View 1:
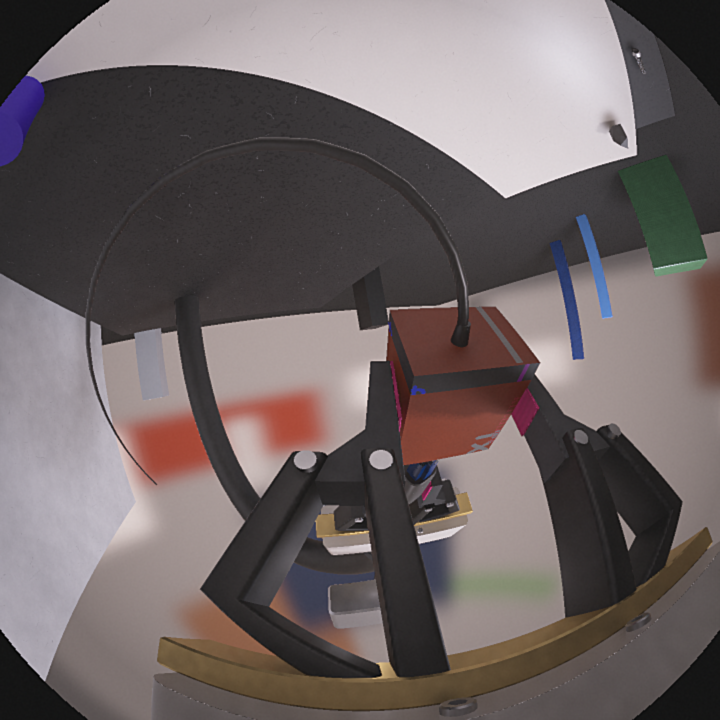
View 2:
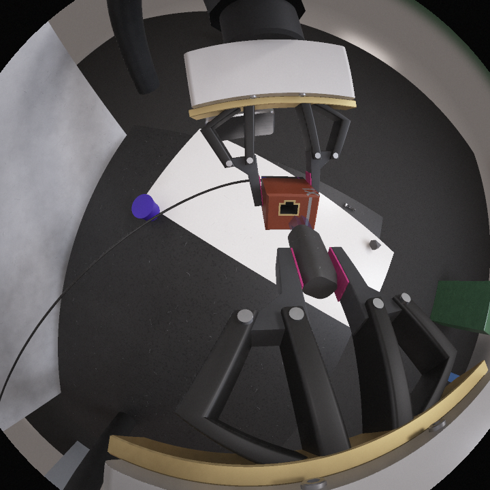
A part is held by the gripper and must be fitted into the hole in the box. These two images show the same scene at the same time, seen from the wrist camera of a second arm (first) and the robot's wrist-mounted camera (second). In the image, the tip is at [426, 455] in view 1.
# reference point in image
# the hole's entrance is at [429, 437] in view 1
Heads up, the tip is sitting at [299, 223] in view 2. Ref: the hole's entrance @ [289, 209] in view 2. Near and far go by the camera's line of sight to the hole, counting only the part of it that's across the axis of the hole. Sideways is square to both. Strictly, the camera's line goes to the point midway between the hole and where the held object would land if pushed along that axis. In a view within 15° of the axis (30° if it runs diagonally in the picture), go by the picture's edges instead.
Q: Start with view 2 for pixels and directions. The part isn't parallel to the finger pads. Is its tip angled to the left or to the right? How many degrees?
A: right, 2.9°
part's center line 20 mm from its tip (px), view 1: [417, 473]
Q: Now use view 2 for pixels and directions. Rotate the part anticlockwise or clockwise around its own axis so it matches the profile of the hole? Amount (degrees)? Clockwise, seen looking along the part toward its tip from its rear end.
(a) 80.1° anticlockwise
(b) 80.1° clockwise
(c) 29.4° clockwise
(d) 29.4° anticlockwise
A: d
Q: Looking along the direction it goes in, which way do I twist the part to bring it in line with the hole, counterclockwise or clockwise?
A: Twist it 29.4° counterclockwise.
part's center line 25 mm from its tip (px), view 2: [308, 248]
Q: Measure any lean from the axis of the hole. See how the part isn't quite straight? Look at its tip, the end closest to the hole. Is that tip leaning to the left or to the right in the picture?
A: Right
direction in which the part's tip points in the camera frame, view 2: [0.06, -0.61, 0.79]
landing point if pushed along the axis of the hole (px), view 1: [435, 433]
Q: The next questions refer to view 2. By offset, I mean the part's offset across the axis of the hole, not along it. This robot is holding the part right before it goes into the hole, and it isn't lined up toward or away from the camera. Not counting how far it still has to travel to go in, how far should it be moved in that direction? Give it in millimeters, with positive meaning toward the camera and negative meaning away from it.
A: +2 mm
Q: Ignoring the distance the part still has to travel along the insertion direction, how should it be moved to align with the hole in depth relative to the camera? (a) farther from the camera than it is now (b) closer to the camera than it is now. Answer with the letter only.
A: b
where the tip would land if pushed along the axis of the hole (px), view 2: [293, 210]
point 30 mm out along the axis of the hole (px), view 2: [299, 232]
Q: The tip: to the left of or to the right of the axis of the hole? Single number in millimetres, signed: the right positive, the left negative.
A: +2
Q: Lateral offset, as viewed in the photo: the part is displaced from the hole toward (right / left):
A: Right
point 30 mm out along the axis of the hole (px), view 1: [416, 470]
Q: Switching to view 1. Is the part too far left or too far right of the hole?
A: right
